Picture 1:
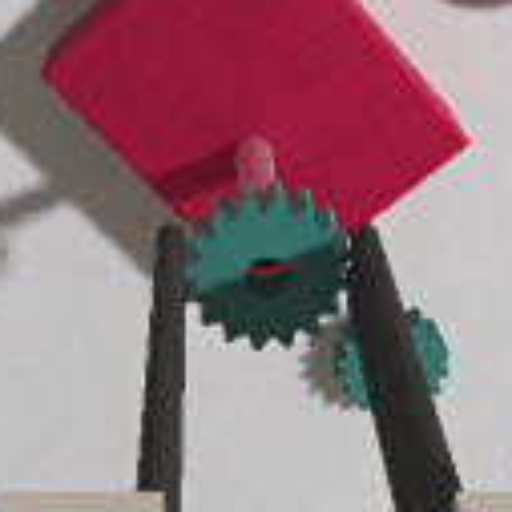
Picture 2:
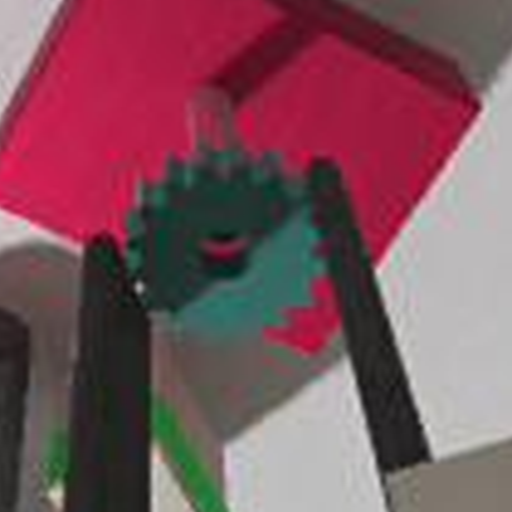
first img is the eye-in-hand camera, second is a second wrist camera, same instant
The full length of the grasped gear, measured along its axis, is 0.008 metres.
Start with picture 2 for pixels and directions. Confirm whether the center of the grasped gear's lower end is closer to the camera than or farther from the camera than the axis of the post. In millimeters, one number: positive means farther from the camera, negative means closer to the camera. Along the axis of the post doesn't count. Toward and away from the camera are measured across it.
0.0
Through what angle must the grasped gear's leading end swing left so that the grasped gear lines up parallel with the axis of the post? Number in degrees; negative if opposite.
-0.2
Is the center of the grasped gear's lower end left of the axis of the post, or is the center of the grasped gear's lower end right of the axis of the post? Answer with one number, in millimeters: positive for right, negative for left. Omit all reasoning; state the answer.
0.0
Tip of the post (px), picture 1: (264, 251)
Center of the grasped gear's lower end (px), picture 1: (264, 254)
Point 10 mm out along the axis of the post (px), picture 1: (267, 281)
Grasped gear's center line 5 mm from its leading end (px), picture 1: (266, 269)
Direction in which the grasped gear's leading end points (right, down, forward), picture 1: [0.04, -0.42, 0.91]
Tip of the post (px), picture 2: (221, 223)
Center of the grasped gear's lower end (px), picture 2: (222, 227)
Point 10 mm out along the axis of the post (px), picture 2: (225, 260)
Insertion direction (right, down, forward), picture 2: [0.03, -0.42, 0.91]
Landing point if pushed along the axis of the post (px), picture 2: (221, 223)
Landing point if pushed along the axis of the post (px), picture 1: (264, 251)
